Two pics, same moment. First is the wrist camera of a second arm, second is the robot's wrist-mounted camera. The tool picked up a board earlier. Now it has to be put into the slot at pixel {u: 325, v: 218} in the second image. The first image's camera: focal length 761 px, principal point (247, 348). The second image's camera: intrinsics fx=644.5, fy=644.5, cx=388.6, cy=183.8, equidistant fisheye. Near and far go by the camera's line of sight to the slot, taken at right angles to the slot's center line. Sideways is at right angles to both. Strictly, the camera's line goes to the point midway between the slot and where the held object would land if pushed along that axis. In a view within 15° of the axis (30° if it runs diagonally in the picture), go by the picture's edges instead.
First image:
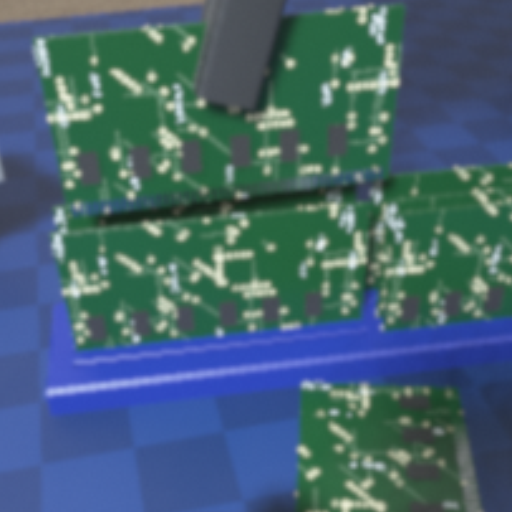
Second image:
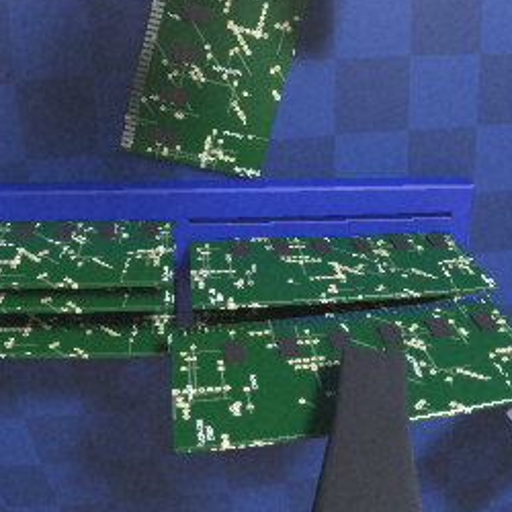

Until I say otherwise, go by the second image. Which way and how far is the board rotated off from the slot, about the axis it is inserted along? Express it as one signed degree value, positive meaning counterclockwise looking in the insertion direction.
+3°
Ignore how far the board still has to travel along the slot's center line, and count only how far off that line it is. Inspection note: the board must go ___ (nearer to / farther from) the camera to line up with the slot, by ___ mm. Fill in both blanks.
Nearer to, 6.0 mm
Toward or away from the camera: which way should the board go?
Toward the camera
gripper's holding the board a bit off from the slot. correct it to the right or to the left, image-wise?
to the right
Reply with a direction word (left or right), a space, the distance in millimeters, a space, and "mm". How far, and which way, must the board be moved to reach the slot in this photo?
right 9.8 mm
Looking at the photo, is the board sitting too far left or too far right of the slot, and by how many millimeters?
Too far left, 9.8 mm
